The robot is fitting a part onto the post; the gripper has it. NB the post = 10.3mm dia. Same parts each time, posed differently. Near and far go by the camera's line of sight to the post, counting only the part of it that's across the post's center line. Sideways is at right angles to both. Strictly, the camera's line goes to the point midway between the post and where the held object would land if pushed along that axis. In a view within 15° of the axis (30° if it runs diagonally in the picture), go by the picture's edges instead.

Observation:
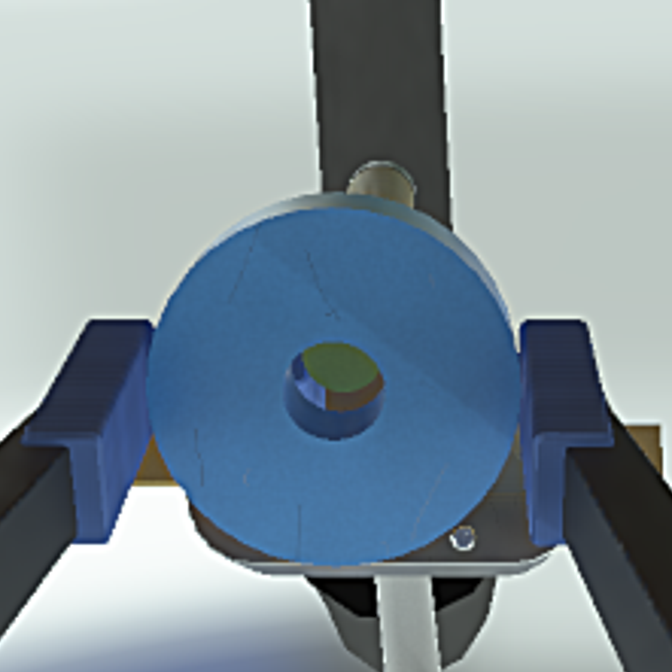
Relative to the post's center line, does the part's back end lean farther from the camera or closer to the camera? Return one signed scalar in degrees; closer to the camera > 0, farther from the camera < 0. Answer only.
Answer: 0
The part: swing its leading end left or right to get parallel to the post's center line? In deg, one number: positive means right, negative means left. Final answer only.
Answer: 0
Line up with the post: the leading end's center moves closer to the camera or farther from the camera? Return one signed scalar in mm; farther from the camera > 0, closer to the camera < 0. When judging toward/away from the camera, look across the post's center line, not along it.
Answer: 0.5
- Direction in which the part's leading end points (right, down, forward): [0.00, -0.18, 0.98]

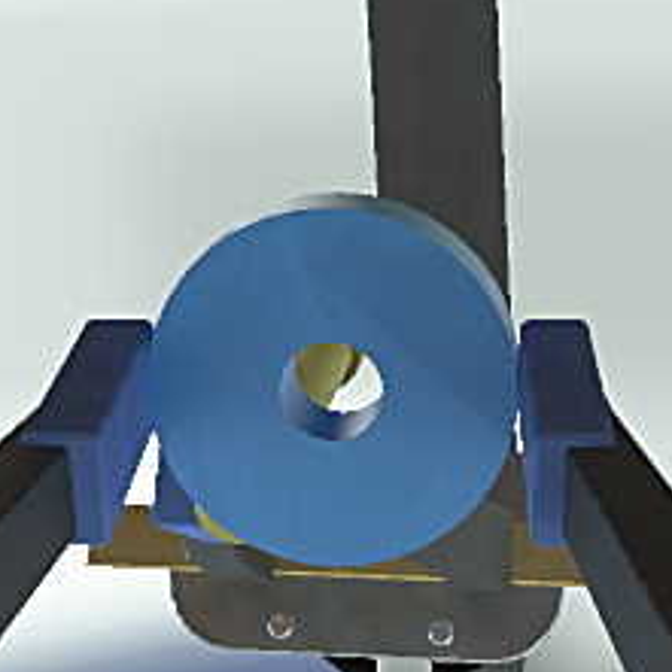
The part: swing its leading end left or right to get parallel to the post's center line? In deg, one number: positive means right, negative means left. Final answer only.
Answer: 1
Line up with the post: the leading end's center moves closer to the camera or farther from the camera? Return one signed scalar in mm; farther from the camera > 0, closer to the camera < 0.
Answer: 23.1
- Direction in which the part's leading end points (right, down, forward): [0.06, -0.18, 0.98]

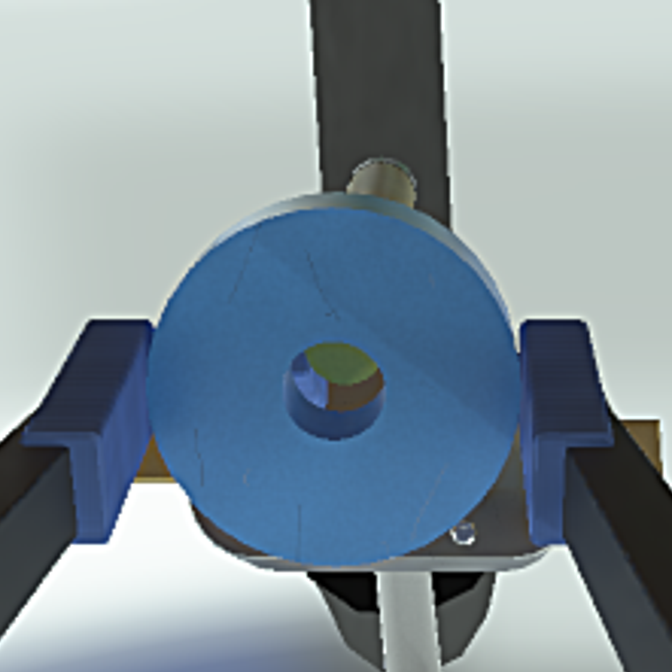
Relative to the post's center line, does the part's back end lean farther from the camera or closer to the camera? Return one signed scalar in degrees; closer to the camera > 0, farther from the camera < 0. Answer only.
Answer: 0
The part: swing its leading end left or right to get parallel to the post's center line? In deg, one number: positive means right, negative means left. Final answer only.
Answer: 0
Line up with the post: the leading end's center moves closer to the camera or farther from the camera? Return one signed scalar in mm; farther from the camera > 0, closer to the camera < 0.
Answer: 0.0
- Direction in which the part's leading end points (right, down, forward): [0.00, -0.18, 0.98]

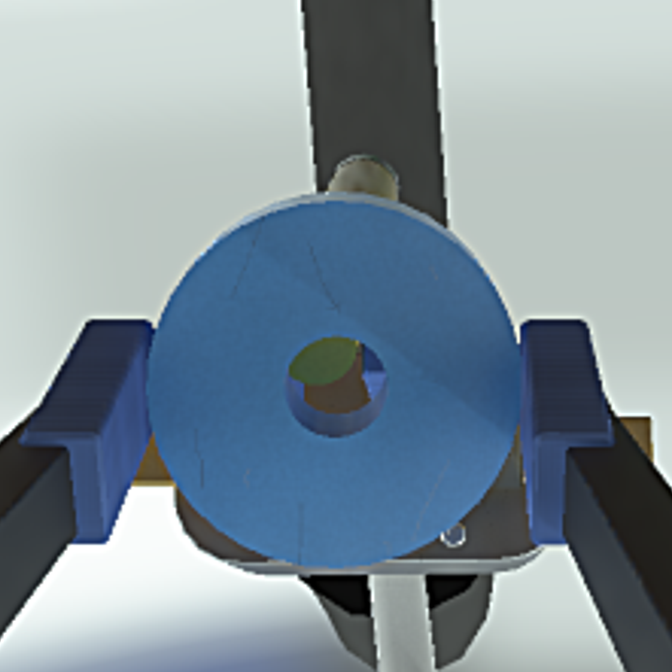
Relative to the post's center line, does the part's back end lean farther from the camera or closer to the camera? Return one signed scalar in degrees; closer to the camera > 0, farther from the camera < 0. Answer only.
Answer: 5
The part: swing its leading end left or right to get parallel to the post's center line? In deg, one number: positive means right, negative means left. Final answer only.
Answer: 2
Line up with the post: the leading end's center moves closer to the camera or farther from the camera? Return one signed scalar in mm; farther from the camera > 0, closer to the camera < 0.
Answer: -0.6
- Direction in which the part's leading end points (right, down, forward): [-0.06, -0.10, 0.99]

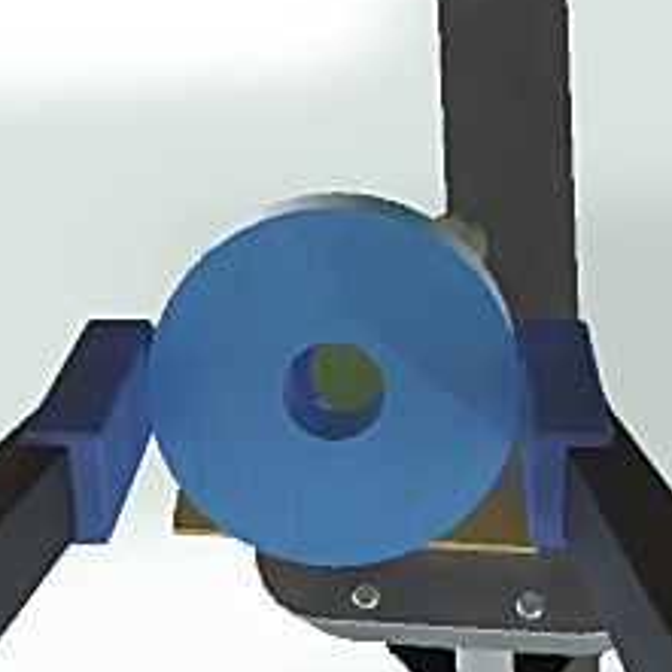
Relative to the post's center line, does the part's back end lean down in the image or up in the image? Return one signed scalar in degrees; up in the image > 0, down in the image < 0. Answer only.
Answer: -5
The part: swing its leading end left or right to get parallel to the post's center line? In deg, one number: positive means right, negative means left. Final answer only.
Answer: 7
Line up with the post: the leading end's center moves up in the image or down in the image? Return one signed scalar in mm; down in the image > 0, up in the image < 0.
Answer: 1.9
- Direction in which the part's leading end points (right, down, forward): [0.00, -0.18, 0.98]

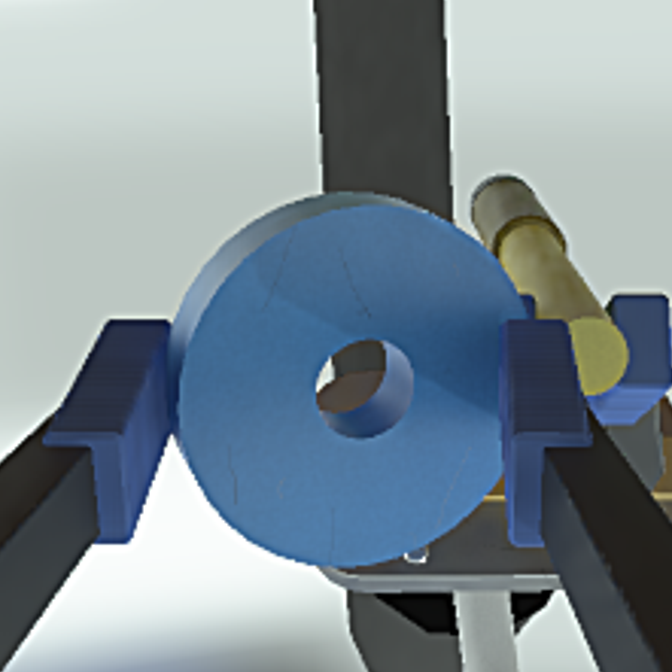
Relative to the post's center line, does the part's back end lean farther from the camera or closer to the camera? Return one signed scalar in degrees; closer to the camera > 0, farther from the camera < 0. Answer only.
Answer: -5
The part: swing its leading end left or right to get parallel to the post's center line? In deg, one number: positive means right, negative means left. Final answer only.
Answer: 18
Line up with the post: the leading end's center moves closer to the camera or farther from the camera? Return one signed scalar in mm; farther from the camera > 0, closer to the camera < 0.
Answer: 8.9
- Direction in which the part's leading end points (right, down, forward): [-0.37, -0.15, 0.92]

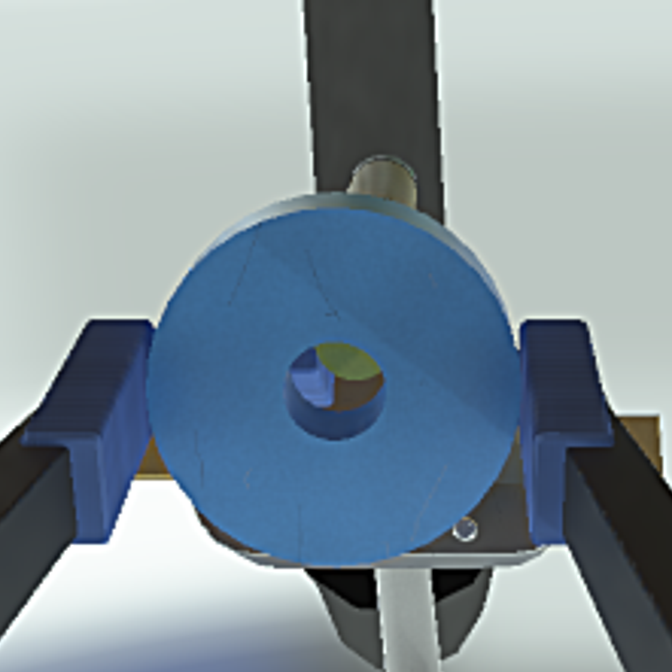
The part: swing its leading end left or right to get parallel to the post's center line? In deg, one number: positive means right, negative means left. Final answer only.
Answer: 1
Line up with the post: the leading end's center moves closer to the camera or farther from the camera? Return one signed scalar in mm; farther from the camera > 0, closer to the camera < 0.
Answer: -0.5
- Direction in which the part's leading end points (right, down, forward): [-0.03, -0.18, 0.98]

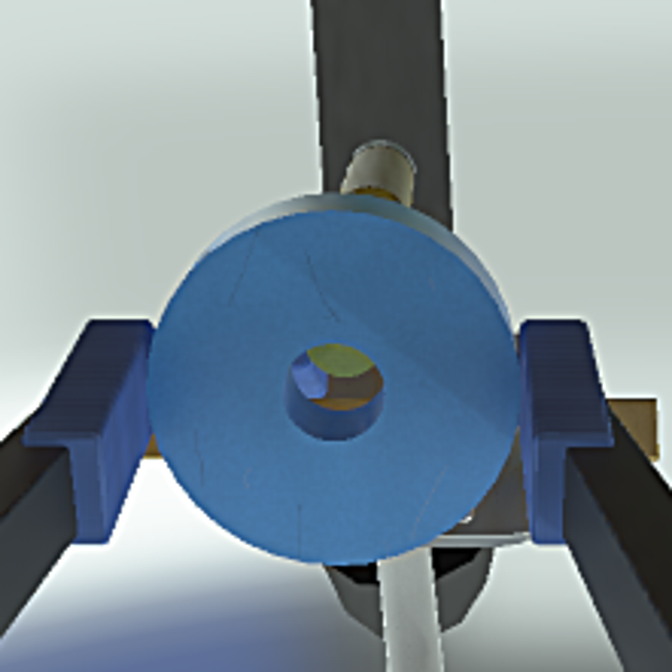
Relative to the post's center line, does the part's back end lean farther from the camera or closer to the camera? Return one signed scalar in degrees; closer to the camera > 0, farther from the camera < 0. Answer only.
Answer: 0
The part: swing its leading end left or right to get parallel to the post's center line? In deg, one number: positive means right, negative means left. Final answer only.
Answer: 0
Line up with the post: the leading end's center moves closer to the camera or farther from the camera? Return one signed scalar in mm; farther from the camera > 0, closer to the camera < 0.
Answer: 0.1
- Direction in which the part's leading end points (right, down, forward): [0.00, -0.20, 0.98]
